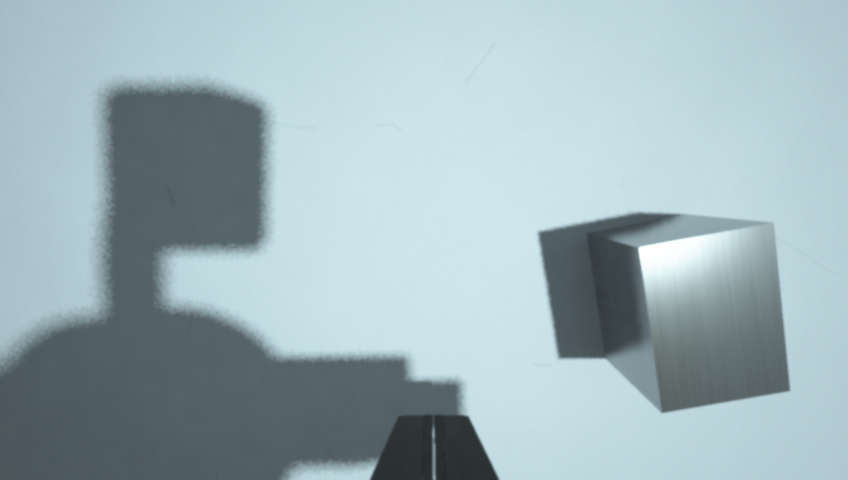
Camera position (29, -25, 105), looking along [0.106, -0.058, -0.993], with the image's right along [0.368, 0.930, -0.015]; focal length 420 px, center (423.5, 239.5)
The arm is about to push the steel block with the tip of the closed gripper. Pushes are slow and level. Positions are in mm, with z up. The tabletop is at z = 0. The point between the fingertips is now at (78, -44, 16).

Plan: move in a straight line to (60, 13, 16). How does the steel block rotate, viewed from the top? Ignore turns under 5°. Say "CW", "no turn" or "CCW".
CW

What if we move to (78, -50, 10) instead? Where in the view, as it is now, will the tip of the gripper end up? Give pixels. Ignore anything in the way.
(409, 416)
